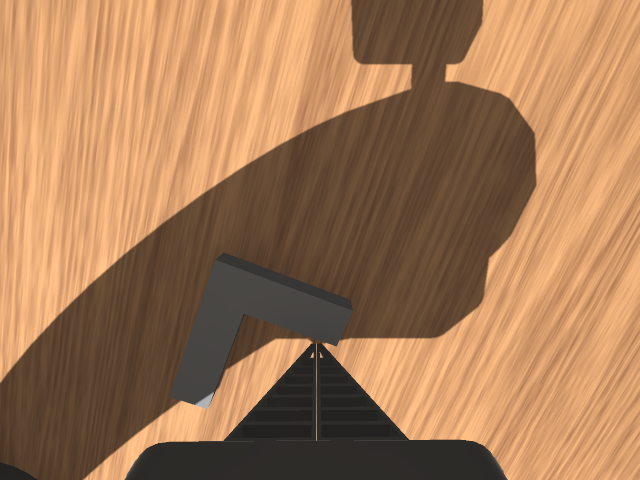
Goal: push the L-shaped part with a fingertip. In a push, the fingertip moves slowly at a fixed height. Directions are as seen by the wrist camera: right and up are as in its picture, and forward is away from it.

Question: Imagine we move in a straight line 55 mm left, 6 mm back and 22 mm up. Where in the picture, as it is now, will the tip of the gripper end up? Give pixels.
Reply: [219, 311]

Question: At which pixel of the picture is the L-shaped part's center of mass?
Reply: [246, 322]

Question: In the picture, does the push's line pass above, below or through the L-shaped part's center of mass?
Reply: Through it

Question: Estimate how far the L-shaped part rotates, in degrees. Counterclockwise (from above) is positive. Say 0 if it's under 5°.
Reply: 0

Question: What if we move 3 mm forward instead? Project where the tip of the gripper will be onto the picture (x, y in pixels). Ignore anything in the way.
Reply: [316, 346]
